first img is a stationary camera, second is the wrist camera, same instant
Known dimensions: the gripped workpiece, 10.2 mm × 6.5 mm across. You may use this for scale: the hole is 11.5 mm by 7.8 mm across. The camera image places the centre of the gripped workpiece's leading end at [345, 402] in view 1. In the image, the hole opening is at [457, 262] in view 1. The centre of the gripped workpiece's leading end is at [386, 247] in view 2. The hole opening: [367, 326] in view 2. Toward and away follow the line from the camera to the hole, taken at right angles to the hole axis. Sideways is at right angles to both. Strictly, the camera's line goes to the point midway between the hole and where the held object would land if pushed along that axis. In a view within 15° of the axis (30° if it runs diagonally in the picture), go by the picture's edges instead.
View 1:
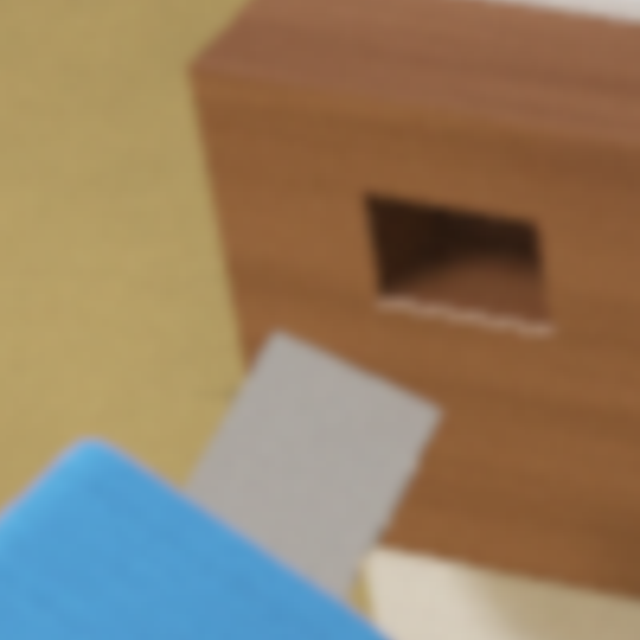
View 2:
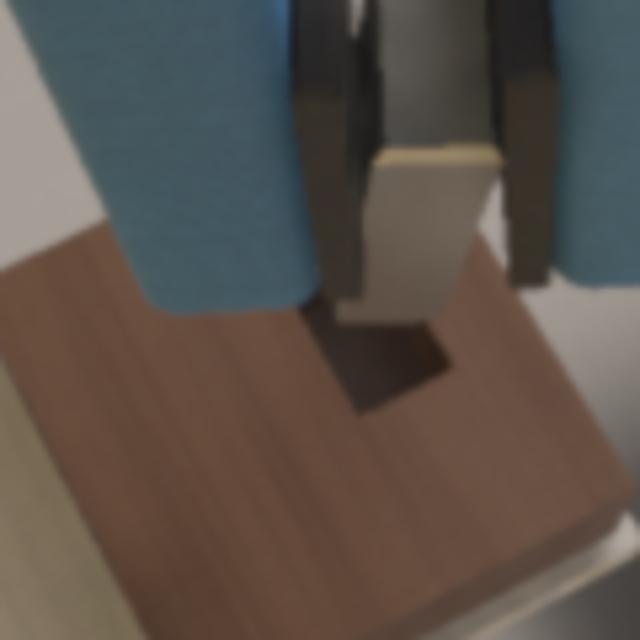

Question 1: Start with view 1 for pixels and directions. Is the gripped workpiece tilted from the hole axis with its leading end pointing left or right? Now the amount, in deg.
7° left
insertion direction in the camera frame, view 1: [0.33, -0.61, 0.72]
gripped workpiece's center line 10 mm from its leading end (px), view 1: [285, 512]
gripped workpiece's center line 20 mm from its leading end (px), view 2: [409, 160]

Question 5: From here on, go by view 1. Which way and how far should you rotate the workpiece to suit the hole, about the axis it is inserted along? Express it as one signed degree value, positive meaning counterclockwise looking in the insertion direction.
+26°
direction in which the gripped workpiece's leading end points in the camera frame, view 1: [0.21, -0.65, 0.73]
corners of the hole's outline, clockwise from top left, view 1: [362, 193], [536, 223], [551, 331], [379, 300]
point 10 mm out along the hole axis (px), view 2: [370, 276]
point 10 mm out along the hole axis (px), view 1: [382, 355]
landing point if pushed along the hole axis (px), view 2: [379, 328]
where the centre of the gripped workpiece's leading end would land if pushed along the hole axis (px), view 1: [464, 254]
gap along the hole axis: 0.0157 m
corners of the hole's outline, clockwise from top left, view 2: [281, 284], [376, 236], [454, 368], [358, 418]

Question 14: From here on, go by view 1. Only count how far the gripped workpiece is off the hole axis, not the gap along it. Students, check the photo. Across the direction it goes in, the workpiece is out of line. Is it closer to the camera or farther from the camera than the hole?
Closer

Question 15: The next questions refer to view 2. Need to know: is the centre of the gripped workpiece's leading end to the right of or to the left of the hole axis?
right

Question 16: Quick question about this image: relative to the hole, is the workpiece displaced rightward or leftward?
It's displaced rightward.
